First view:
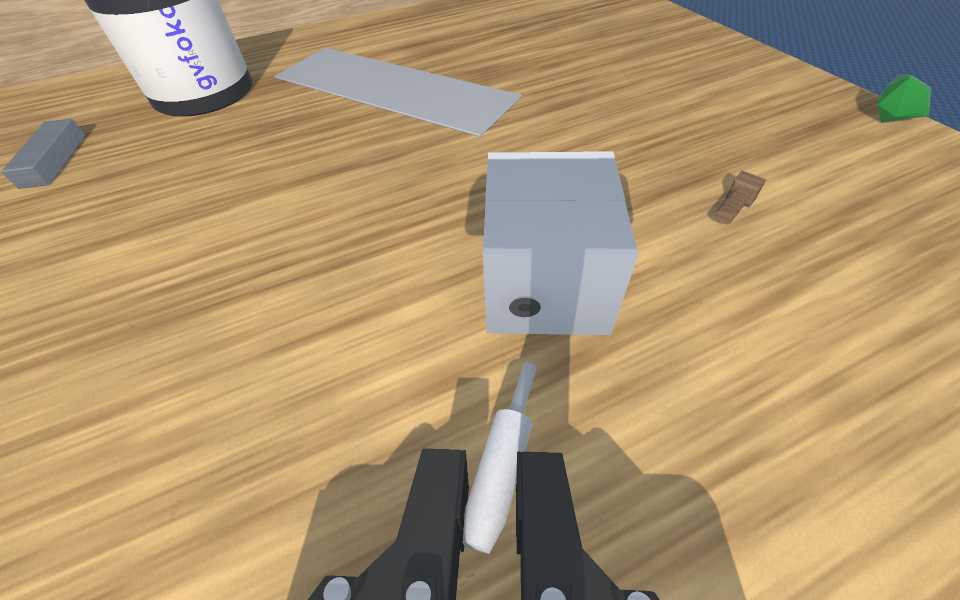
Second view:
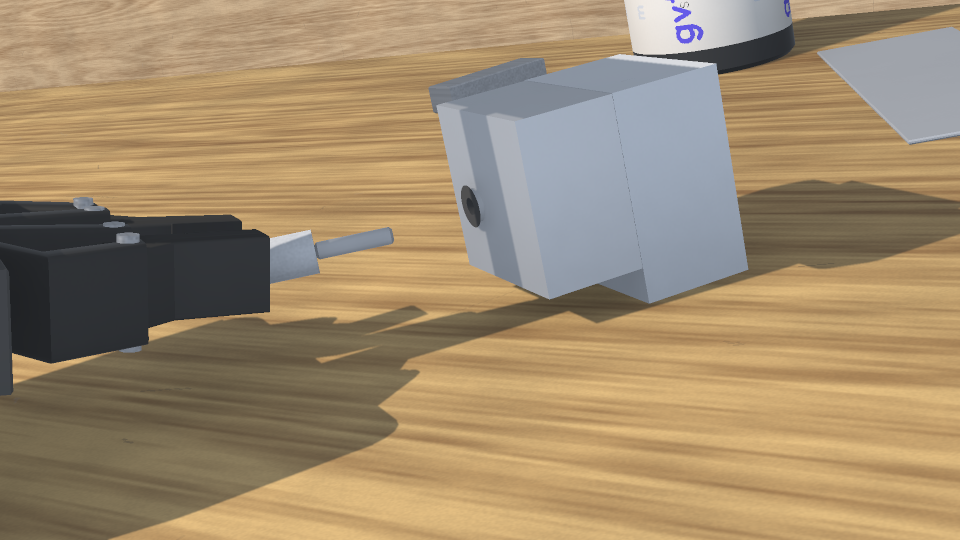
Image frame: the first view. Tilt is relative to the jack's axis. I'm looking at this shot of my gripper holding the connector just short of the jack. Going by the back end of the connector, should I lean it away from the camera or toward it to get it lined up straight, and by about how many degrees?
Away from the camera, 2°
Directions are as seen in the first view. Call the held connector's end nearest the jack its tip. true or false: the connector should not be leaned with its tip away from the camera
true
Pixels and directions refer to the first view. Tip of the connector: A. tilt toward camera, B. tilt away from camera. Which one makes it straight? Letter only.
A
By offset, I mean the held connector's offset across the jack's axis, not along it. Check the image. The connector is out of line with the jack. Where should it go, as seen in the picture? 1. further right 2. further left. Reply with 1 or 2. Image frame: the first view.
2
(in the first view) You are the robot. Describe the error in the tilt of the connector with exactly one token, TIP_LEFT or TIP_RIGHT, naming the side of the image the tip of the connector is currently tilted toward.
TIP_RIGHT
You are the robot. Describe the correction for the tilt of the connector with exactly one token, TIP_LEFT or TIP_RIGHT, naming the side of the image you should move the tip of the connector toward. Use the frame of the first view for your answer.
TIP_LEFT
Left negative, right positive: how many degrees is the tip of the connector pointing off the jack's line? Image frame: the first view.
15°
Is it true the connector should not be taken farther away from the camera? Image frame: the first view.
Yes
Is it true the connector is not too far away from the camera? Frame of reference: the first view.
No
